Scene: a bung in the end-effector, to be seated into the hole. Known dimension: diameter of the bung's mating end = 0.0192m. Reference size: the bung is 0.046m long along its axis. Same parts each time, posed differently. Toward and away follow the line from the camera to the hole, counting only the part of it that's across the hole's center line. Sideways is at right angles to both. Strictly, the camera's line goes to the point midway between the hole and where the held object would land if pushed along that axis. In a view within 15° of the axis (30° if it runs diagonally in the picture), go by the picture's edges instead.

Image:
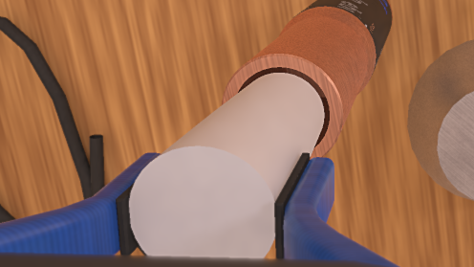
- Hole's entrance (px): [281, 113]

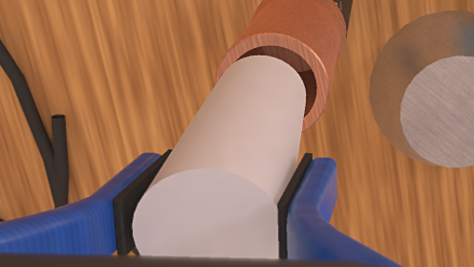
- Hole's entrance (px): [272, 88]

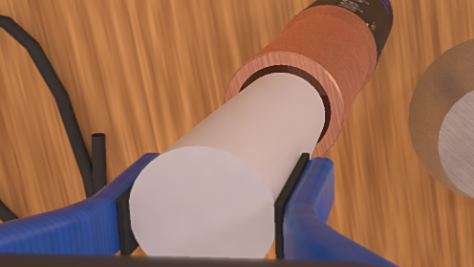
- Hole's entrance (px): [283, 111]

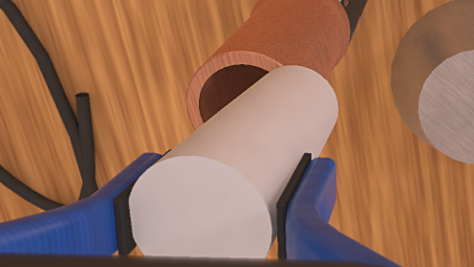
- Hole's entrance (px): [246, 108]

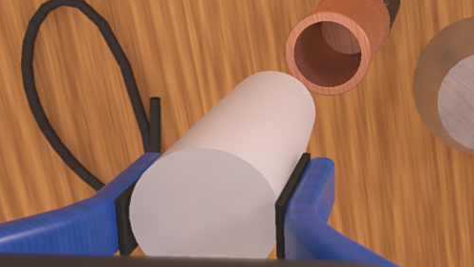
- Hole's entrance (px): [327, 54]

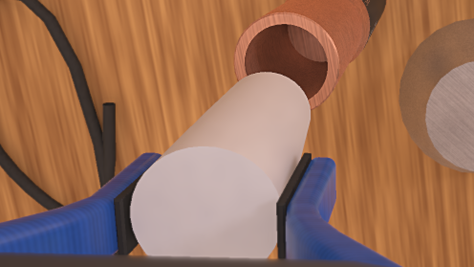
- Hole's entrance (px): [286, 65]

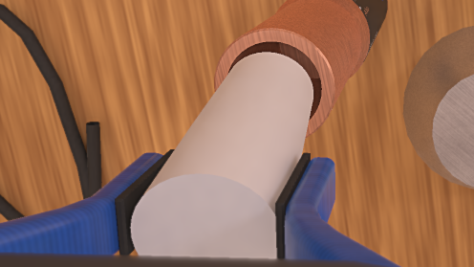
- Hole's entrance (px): [274, 88]
